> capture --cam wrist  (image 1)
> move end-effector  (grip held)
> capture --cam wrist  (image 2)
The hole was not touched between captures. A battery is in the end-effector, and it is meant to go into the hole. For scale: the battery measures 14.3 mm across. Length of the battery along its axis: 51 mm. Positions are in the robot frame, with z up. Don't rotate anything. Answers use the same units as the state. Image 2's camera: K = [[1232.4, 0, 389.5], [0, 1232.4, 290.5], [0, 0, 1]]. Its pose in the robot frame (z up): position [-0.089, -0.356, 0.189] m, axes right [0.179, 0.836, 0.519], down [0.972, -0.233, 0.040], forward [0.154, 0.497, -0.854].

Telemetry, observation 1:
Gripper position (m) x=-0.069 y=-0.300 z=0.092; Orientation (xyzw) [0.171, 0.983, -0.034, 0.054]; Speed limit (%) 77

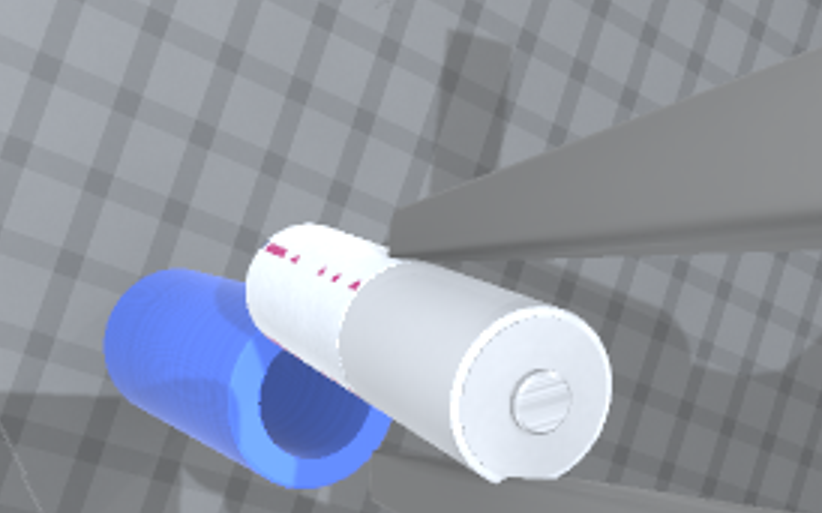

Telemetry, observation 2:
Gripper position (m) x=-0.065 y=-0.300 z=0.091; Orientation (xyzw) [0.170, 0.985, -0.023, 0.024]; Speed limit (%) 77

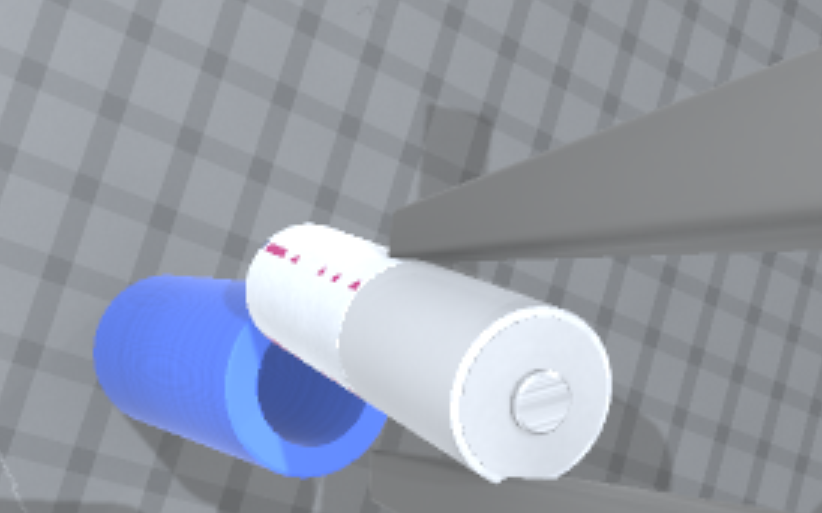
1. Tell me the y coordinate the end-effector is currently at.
-0.300

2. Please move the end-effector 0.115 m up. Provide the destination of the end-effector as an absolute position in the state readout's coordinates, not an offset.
x=-0.065 y=-0.300 z=0.206

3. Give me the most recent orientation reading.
[0.170, 0.985, -0.023, 0.024]

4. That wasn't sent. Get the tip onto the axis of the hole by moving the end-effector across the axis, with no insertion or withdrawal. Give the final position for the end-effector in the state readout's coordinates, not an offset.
x=-0.053 y=-0.300 z=0.091

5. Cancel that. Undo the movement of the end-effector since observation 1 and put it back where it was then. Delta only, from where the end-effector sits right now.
x=-0.004 y=0.000 z=0.001
